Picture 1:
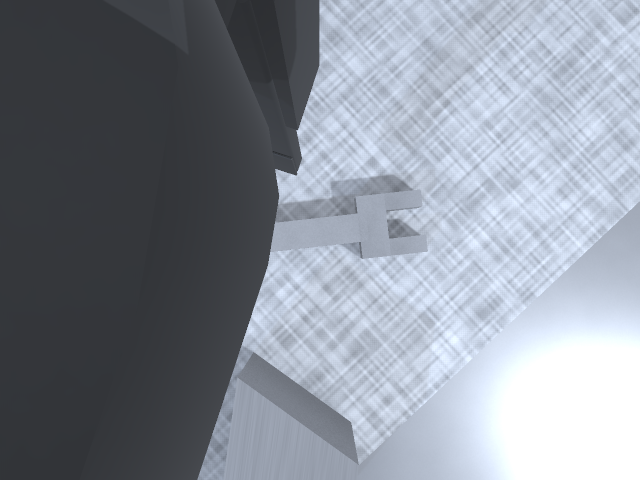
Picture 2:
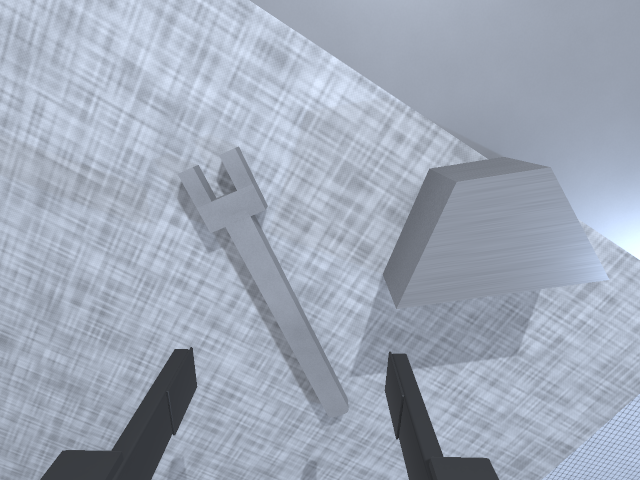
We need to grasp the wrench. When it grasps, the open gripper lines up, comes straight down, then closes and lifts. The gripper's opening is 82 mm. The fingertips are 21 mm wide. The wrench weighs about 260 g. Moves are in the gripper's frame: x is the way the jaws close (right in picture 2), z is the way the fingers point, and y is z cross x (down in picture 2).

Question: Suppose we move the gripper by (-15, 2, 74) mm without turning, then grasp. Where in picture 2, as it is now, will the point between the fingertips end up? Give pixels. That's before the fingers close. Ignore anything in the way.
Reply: (276, 290)

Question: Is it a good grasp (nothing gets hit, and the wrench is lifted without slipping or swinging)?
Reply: Yes

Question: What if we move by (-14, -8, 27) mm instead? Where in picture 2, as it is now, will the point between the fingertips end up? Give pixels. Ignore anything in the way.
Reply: (266, 317)

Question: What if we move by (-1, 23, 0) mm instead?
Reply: (289, 410)

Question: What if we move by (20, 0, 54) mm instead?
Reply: (333, 305)

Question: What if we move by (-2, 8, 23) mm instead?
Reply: (289, 351)

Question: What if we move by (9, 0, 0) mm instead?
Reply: (311, 369)

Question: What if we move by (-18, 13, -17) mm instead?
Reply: (243, 424)

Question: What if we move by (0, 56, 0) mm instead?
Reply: (291, 463)

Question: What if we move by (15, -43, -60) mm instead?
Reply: (337, 395)
